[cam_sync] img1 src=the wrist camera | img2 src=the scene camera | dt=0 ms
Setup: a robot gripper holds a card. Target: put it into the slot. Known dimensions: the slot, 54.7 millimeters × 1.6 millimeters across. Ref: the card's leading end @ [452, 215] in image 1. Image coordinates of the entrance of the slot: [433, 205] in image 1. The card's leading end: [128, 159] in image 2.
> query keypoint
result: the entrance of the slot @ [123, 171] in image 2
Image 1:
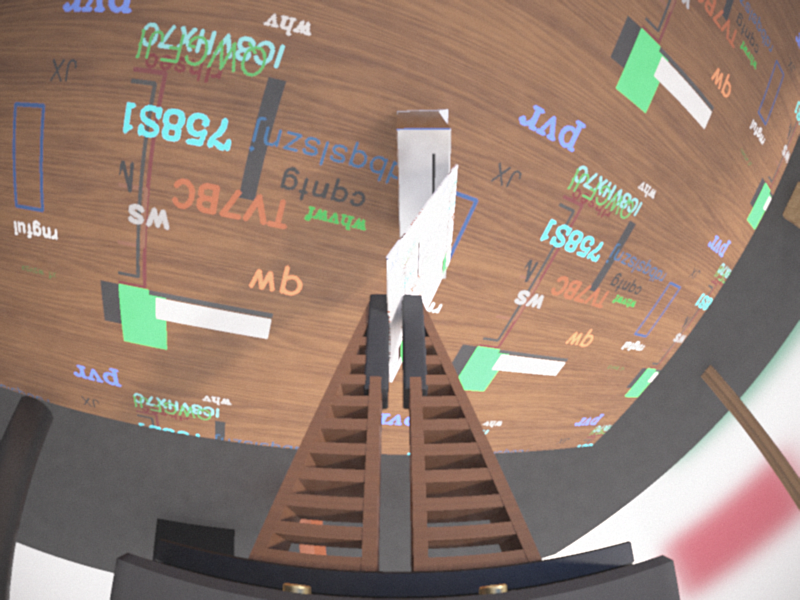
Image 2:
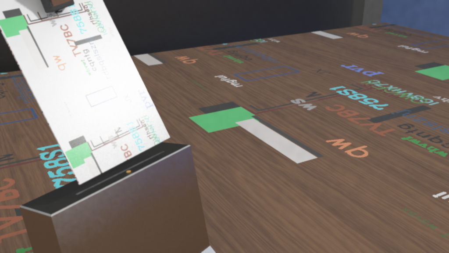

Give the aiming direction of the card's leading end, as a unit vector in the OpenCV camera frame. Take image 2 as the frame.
[0.44, 0.90, 0.06]
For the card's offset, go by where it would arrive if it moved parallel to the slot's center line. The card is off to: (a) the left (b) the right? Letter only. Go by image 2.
b
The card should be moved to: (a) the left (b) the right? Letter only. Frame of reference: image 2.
a
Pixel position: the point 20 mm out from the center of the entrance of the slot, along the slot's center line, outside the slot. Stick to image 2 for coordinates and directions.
[114, 131]
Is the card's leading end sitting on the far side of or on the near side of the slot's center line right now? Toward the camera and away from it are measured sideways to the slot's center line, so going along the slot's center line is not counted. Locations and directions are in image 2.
Near side
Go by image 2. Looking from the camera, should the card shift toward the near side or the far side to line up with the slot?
Far side
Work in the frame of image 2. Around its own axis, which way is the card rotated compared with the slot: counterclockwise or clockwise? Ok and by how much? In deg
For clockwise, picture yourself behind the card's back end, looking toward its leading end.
2.1° clockwise
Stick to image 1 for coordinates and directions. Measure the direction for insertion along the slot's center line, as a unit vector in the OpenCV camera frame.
[0.00, -0.59, 0.80]
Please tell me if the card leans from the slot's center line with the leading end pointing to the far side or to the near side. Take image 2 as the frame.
Near side
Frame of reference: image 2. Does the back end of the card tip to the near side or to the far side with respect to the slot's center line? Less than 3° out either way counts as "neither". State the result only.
Far side
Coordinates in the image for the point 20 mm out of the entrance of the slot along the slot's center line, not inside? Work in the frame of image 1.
[436, 221]
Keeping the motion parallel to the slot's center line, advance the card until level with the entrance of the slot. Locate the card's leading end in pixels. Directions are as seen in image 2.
[132, 175]
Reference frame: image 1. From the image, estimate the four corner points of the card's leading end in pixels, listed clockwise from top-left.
[455, 167], [457, 167], [449, 259], [448, 259]
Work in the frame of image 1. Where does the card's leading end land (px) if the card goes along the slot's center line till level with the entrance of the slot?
[450, 209]
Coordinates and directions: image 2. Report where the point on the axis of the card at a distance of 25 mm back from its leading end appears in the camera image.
[104, 110]
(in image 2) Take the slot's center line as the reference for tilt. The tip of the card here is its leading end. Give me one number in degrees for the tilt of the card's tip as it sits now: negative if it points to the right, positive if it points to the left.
-13.3°
